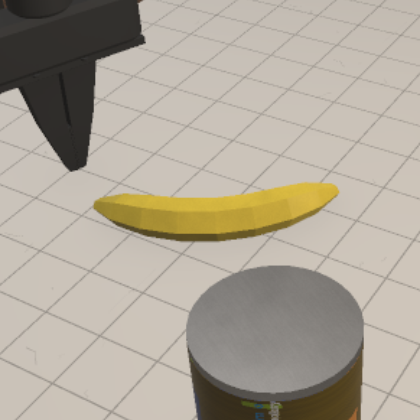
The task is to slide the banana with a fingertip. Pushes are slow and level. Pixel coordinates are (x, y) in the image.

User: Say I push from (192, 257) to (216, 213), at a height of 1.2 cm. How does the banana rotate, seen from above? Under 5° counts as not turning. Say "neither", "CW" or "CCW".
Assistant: neither
